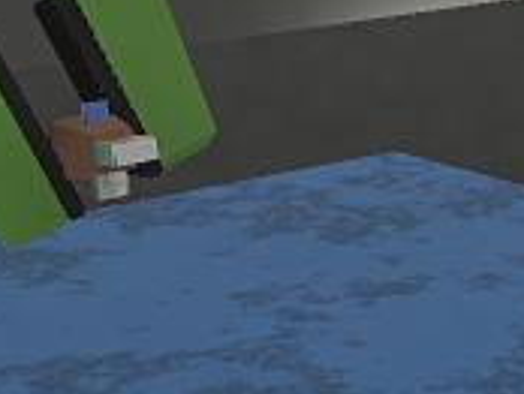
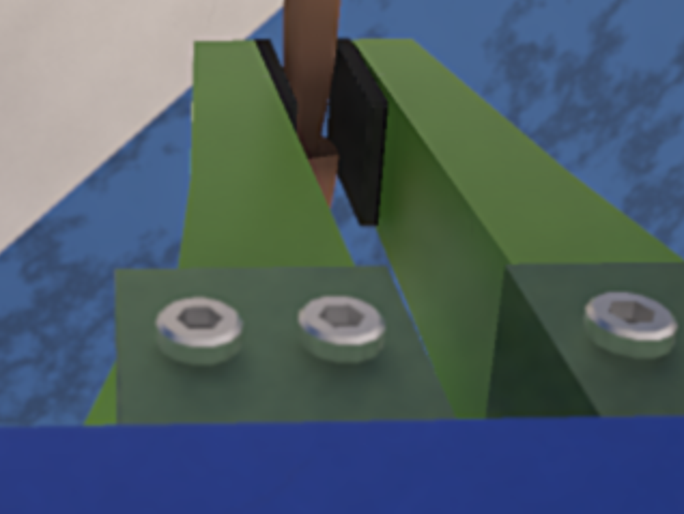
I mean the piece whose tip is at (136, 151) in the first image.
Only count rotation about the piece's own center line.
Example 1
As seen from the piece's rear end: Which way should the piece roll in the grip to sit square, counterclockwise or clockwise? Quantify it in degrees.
Clockwise, 17°
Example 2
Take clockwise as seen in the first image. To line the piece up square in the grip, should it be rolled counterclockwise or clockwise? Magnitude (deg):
Counterclockwise, 17°
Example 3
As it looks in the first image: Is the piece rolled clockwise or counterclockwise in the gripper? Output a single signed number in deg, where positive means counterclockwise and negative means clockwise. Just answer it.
-17
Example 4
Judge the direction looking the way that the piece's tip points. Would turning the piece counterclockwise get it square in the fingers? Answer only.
No
